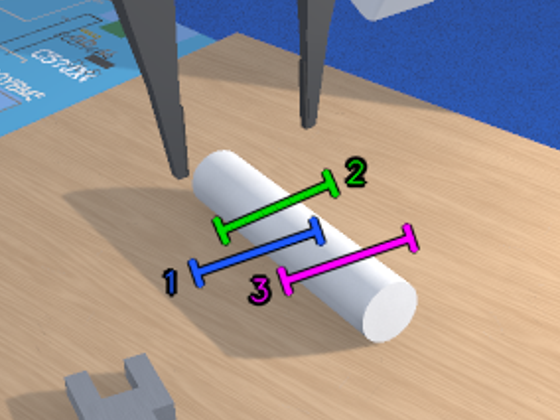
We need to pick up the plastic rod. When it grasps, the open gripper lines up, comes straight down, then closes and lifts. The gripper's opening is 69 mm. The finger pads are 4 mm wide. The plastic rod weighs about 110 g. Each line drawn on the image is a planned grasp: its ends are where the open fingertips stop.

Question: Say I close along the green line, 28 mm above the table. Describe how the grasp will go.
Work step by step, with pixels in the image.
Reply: Open fingertips: [221, 230] and [330, 183]
Way in: clear.
The fingers overlap it by 4 mm from their tips.
They meet a corner or a slope.
That's too steep for friction to hold.
Answer: It slips out of the fingers as they lift.
